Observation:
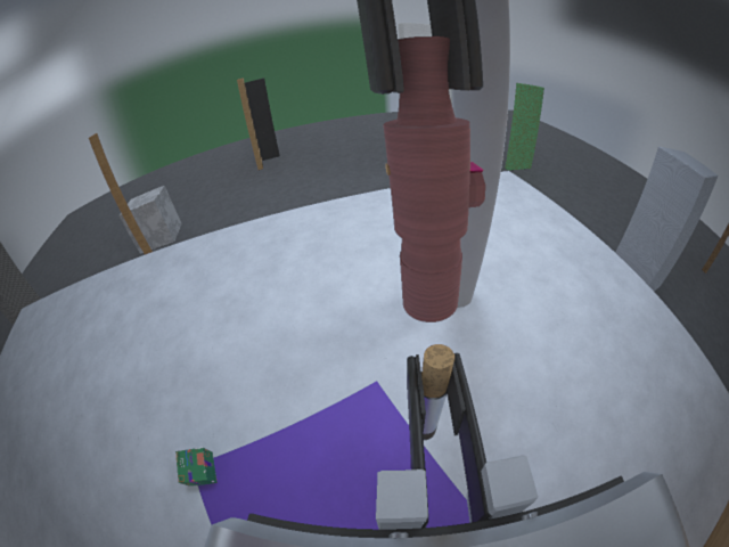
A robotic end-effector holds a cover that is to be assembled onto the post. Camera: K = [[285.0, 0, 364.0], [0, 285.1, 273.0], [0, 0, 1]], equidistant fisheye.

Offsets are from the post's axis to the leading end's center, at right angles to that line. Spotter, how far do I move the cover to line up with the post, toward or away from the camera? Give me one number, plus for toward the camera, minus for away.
+5 mm

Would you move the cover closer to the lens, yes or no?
Yes

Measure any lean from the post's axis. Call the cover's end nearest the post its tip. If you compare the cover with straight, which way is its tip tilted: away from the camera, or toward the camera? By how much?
Away from the camera, 3 degrees

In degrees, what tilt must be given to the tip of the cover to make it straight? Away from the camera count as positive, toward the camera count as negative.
-3°

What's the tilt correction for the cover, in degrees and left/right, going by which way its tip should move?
2° left

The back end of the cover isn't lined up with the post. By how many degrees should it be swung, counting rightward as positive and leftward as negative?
+2°

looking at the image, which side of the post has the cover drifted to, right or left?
left
